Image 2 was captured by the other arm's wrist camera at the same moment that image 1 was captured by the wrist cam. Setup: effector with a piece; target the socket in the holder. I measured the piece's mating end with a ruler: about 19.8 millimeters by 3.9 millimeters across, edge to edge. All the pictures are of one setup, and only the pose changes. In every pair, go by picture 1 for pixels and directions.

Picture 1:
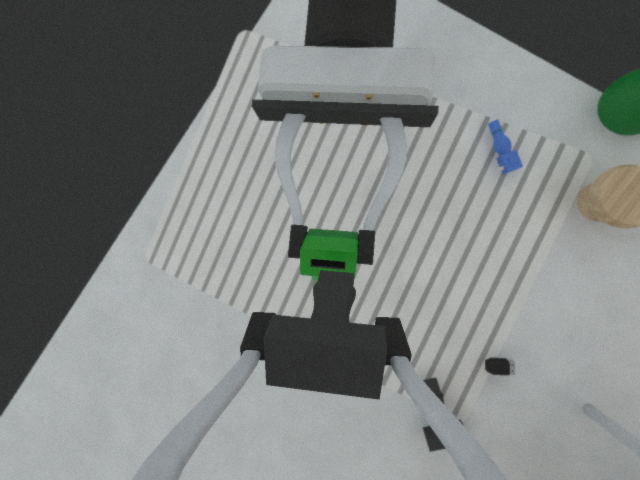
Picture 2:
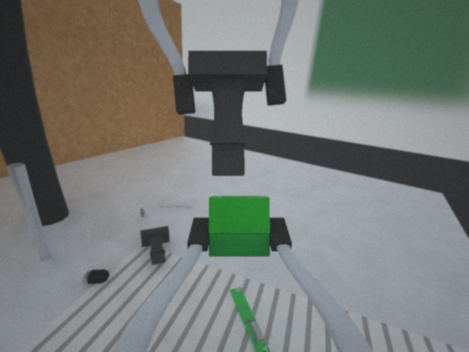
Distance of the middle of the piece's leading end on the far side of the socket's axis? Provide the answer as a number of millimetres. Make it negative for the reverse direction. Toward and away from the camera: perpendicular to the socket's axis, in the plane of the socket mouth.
-1.6
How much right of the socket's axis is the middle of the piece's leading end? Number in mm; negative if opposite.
6.4
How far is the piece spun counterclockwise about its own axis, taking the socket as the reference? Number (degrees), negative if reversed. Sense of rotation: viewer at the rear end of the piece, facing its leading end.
0
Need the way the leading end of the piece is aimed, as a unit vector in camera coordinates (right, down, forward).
[0.12, -0.40, 0.91]

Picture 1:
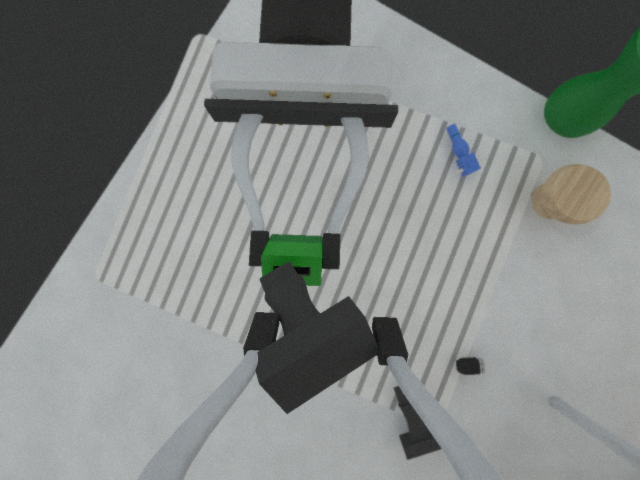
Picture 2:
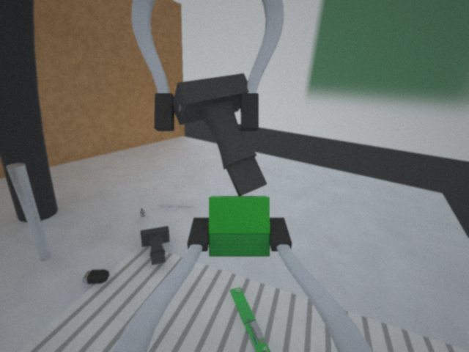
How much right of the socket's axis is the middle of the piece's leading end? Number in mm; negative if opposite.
-8.7
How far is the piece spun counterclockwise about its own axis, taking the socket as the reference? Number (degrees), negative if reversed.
25
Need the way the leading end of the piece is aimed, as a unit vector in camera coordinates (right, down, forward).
[-0.38, -0.43, 0.82]

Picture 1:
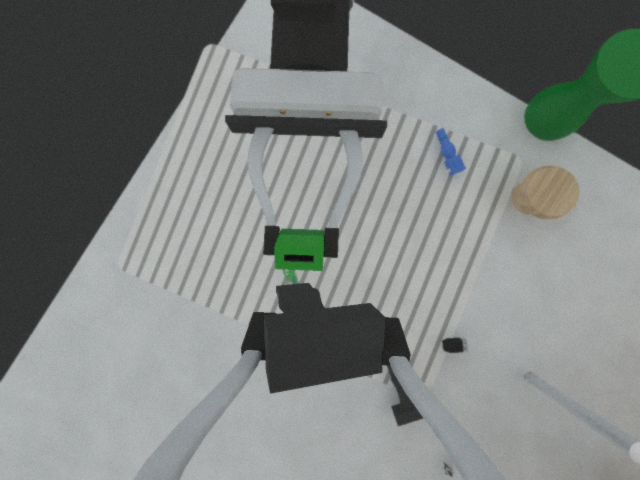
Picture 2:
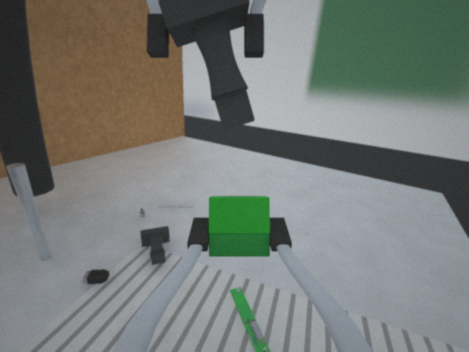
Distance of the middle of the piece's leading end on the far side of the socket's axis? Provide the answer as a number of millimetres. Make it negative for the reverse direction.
-2.9
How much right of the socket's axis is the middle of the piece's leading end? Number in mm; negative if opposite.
-0.5
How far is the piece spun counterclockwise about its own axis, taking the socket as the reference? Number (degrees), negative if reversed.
0
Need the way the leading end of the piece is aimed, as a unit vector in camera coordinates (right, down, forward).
[-0.28, -0.21, 0.94]

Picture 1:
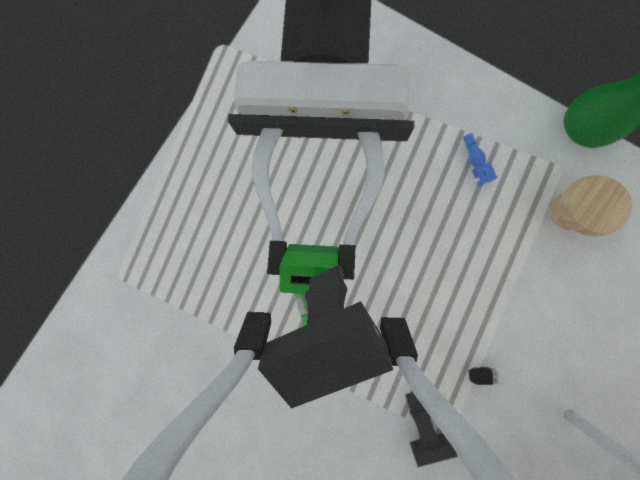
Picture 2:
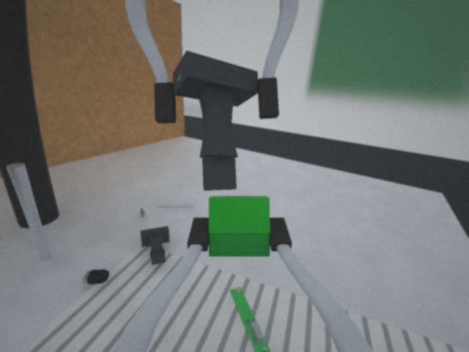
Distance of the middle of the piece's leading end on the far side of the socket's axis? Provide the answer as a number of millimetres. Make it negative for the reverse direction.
-9.0
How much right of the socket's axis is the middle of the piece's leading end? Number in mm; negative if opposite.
9.9
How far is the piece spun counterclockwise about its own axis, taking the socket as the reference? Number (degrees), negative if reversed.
31
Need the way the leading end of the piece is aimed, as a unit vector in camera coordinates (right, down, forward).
[0.02, -0.41, 0.91]

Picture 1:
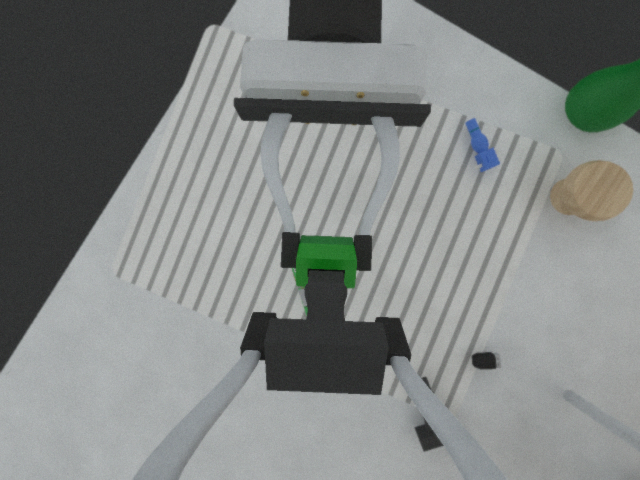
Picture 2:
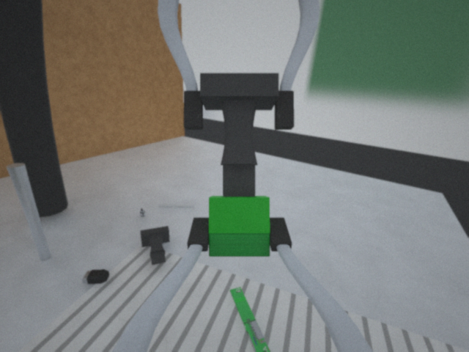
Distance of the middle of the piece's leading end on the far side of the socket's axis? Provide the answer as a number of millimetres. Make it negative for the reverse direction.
0.0
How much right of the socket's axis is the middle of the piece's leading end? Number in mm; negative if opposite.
0.0
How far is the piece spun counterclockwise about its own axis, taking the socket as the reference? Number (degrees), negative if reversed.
0
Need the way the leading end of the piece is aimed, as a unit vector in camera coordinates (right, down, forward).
[0.02, -0.41, 0.91]

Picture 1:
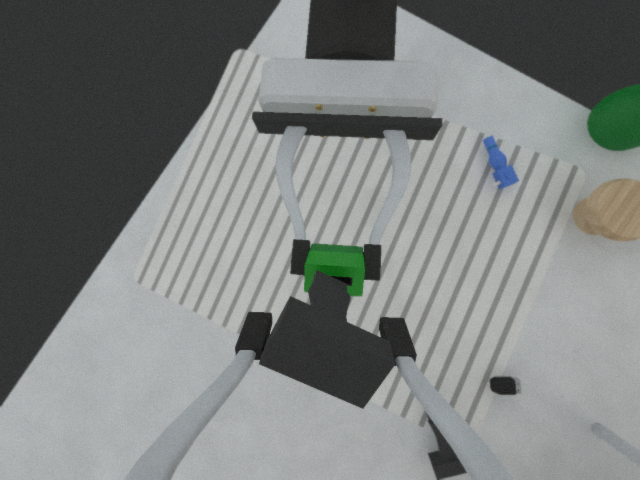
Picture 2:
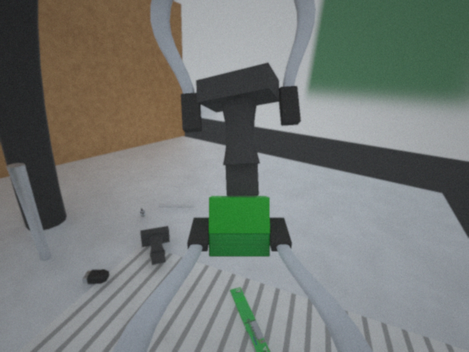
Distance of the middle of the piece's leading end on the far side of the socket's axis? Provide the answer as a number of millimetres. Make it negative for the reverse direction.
-0.7
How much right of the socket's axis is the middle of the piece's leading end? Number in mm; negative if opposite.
-2.1
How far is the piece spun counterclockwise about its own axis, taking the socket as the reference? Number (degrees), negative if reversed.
-24
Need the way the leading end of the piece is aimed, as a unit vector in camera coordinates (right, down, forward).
[0.05, -0.33, 0.94]
